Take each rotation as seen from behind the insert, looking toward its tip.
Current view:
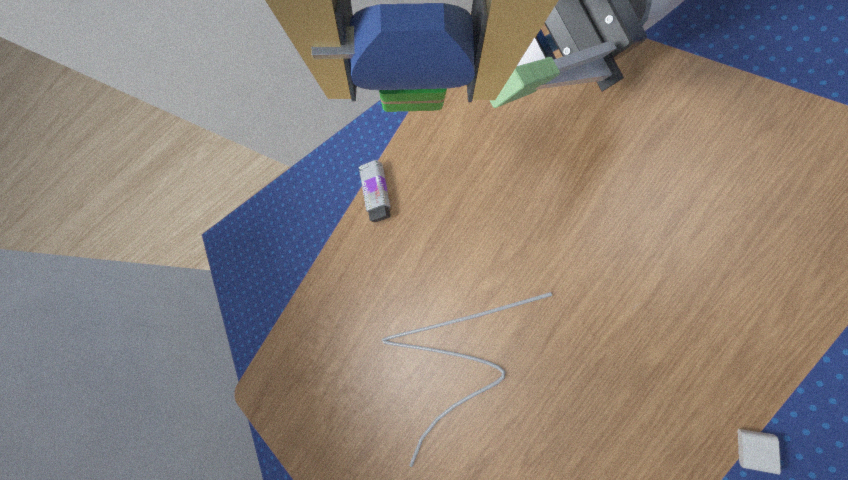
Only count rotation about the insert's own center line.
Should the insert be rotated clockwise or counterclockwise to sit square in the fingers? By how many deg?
clockwise, 2 deg
